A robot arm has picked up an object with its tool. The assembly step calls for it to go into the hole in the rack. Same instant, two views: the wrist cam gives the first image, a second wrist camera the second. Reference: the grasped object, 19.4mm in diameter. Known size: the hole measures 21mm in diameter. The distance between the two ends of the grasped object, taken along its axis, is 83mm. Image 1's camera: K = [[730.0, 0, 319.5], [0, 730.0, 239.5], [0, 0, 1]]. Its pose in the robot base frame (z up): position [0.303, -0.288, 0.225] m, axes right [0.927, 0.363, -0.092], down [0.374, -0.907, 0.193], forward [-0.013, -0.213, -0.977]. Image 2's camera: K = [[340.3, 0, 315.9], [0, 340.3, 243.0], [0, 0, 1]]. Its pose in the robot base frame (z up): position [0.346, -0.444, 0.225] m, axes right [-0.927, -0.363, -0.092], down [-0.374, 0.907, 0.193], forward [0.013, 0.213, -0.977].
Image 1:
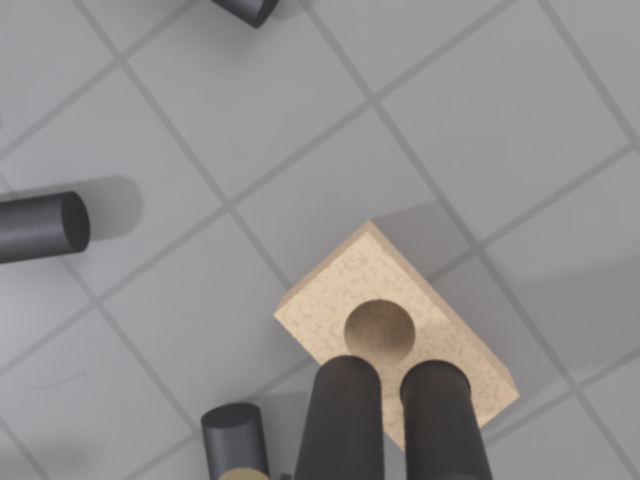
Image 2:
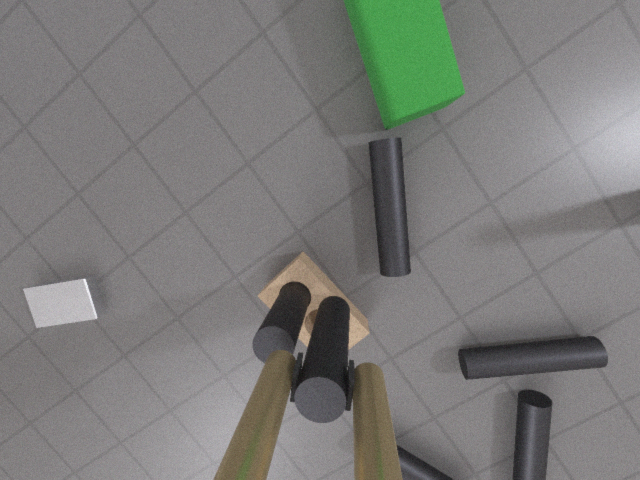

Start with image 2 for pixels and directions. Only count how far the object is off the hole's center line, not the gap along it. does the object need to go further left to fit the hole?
yes
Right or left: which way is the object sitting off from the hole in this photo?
right
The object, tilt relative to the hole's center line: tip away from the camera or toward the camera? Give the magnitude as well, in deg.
toward, 1 degree
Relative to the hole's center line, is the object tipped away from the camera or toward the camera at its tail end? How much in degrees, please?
away, 1 degree
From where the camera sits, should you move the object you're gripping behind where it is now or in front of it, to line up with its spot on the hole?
Behind
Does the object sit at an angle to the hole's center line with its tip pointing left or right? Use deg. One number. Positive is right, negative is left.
1
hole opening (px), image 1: [379, 333]
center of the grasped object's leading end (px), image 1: [347, 387]
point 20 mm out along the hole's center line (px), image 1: [378, 357]
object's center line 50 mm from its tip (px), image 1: [339, 473]
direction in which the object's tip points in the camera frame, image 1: [0.07, -0.18, 0.98]
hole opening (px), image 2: [320, 324]
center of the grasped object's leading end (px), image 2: [334, 310]
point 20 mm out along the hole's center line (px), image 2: [318, 338]
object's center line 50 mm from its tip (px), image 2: [327, 354]
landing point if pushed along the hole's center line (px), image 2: [334, 305]
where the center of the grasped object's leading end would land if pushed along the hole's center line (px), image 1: [349, 375]
